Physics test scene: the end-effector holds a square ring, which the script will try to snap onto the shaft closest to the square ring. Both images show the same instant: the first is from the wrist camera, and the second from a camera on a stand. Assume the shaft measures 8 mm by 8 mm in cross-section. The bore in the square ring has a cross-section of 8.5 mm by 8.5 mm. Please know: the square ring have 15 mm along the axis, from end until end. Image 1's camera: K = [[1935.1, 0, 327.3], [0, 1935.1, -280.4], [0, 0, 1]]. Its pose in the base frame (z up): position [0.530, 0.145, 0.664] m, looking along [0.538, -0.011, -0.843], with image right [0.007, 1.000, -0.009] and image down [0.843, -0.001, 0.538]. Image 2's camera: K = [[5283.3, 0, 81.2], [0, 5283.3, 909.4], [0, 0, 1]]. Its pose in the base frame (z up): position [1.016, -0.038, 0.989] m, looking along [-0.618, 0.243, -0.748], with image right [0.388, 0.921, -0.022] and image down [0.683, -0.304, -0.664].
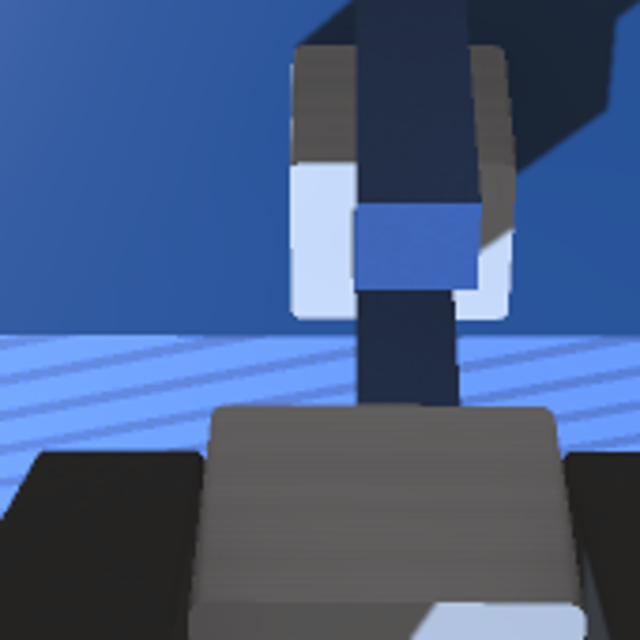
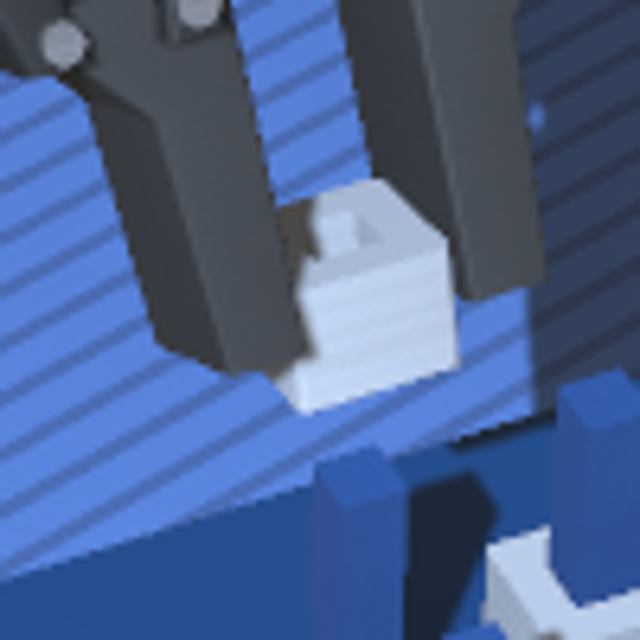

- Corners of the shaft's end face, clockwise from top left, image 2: (312, 463), (377, 443), (407, 488), (342, 509)
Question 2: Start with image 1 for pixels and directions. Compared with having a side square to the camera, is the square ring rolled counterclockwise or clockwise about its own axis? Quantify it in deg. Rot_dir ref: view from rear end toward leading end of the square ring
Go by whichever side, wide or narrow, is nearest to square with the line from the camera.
1° clockwise
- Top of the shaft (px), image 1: (417, 247)
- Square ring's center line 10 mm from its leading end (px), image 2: (338, 274)
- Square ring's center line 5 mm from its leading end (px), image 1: (383, 608)
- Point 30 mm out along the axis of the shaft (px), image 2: (364, 275)
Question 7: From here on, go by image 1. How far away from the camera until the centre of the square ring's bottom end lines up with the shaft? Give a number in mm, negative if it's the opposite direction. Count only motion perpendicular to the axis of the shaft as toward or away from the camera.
-1
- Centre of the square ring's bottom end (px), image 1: (382, 542)
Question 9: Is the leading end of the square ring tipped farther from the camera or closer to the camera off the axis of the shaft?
Farther
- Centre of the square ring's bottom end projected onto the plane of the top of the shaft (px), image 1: (377, 262)
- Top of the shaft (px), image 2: (359, 476)
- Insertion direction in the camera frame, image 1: [0.01, -0.54, 0.84]
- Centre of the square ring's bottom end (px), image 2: (346, 355)
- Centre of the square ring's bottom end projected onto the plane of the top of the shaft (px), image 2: (344, 491)
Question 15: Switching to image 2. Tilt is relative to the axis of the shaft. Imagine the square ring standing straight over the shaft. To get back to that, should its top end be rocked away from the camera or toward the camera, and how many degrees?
Toward the camera, 13 degrees.
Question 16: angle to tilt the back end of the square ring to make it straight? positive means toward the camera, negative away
+13°
